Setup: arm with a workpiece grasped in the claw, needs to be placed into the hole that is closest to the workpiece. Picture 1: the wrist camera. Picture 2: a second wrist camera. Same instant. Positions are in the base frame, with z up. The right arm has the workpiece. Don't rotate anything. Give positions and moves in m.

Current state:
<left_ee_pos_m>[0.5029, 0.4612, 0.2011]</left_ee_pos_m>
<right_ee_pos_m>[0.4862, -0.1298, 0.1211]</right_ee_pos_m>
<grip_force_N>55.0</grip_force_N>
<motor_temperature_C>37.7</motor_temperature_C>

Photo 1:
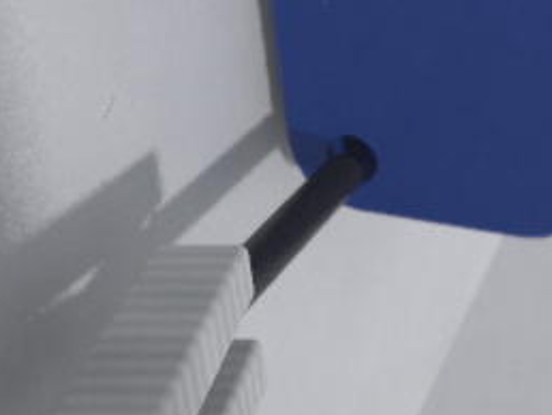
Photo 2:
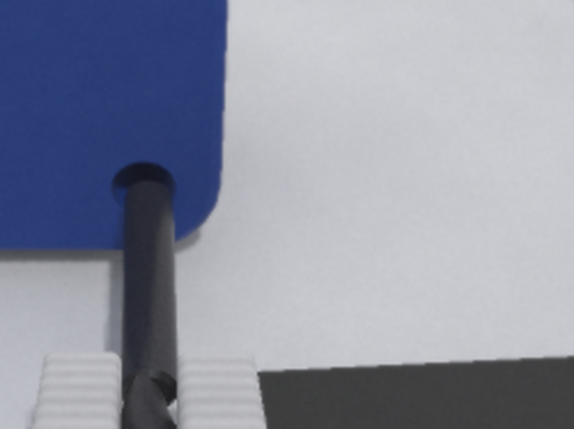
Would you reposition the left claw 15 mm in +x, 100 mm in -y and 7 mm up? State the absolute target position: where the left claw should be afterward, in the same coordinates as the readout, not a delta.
[0.5179, 0.3612, 0.2081]

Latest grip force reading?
55.0 N
